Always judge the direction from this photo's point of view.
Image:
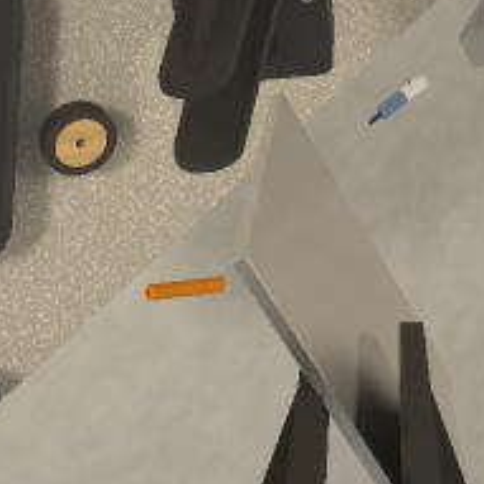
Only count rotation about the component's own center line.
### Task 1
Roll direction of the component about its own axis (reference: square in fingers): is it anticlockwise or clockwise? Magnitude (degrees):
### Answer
28° anticlockwise
